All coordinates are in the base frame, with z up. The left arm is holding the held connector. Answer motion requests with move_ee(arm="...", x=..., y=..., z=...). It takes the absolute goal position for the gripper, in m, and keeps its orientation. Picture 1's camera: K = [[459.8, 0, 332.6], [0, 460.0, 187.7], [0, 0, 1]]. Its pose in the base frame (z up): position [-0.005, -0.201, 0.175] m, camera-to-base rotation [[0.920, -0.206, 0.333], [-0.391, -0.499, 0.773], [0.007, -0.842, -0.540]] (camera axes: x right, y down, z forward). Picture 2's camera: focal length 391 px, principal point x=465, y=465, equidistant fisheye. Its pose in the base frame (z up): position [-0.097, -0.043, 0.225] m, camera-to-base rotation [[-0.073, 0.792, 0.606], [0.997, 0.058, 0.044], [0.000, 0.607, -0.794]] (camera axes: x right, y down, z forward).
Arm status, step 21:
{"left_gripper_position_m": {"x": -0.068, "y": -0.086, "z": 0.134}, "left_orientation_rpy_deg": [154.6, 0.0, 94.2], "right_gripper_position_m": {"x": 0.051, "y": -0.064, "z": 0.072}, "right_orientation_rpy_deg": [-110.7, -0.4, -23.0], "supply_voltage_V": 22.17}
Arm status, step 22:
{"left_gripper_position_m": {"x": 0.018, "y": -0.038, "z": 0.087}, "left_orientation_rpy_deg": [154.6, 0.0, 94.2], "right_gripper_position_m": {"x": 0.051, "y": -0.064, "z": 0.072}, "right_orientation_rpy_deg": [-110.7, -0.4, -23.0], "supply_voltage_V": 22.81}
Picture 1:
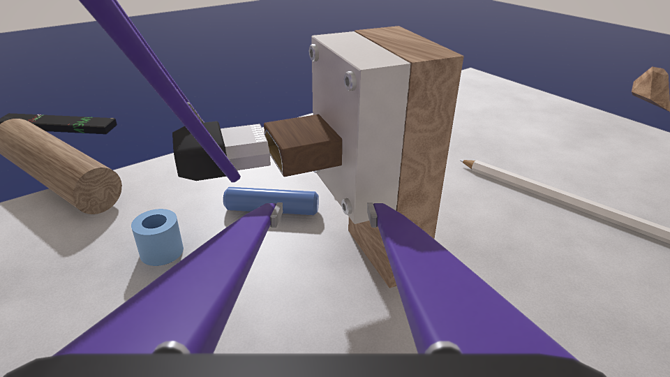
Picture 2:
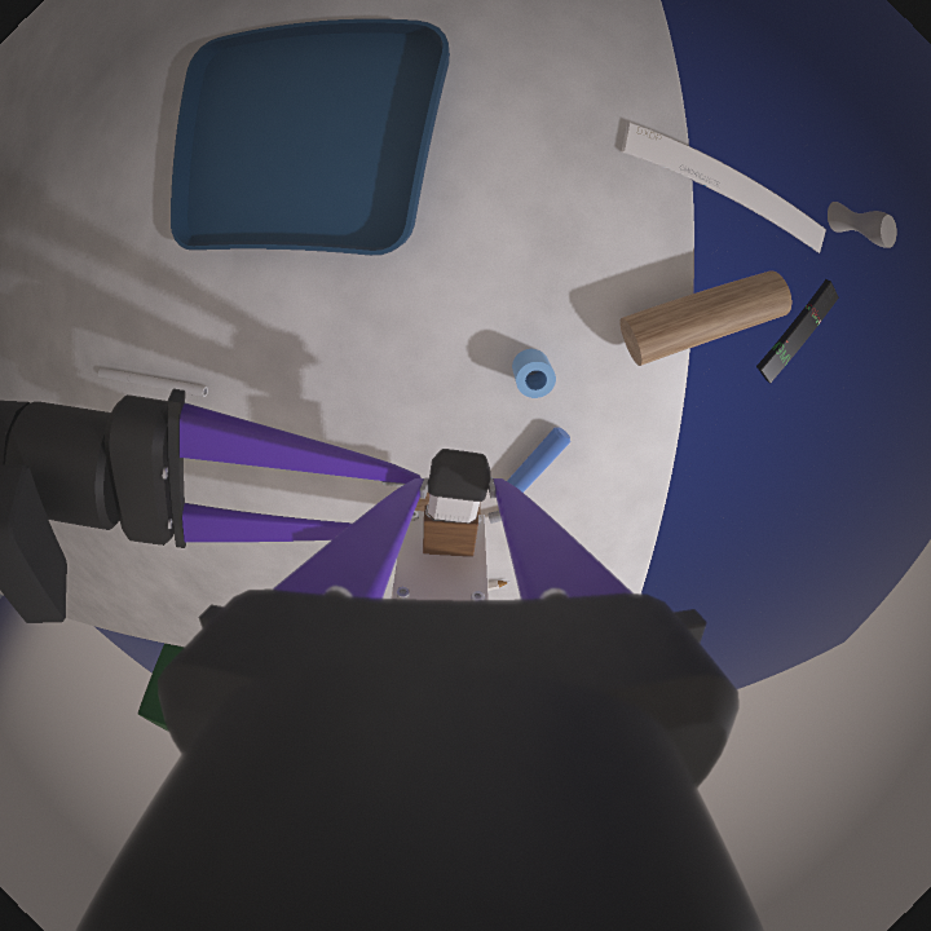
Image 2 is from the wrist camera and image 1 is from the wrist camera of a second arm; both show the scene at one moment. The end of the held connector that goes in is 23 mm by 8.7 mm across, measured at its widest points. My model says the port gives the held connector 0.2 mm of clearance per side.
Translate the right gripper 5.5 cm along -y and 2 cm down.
move_ee(arm="right", x=0.051, y=-0.119, z=0.052)
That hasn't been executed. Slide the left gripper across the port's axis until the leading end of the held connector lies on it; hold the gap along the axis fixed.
move_ee(arm="left", x=0.018, y=-0.038, z=0.083)
